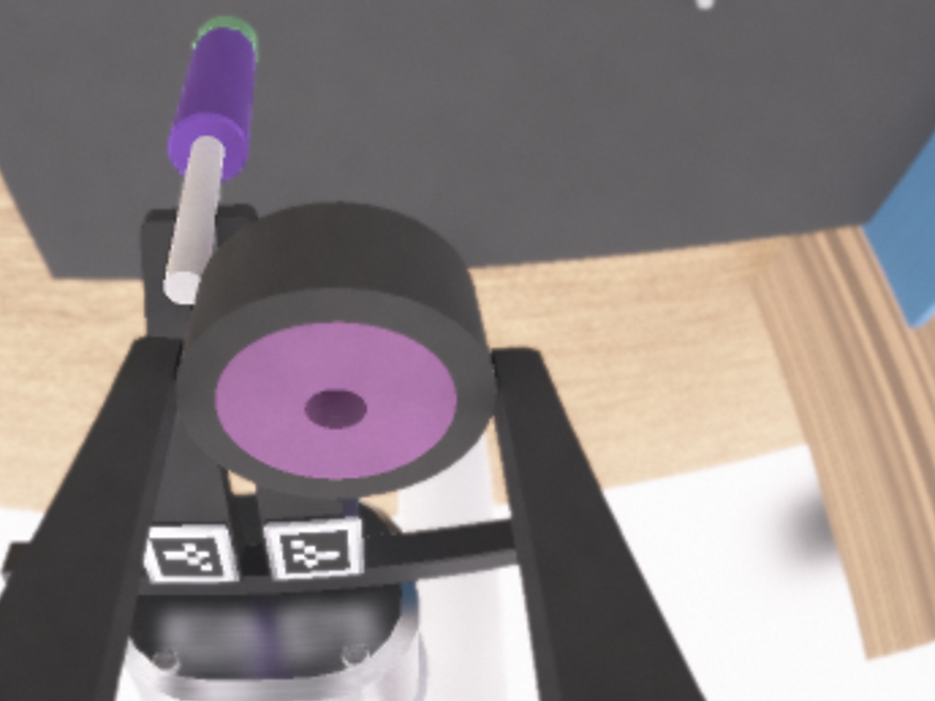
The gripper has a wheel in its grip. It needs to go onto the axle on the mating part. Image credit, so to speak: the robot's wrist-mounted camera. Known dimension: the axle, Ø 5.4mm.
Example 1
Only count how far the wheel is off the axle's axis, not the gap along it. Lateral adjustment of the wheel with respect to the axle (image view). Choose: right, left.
Left
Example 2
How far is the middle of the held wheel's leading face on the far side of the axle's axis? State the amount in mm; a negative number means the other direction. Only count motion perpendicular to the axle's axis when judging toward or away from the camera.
2.5
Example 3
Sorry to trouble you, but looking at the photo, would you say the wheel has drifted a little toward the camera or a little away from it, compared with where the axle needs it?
away
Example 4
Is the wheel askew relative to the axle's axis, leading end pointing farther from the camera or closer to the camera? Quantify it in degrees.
0°
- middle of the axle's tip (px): [185, 288]
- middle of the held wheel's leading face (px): [336, 315]
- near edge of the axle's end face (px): [184, 271]
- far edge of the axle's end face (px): [186, 304]
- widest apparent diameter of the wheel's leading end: 280 px
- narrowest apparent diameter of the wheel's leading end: 208 px
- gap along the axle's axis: 1.3 mm
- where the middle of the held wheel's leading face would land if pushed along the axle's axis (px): [335, 308]
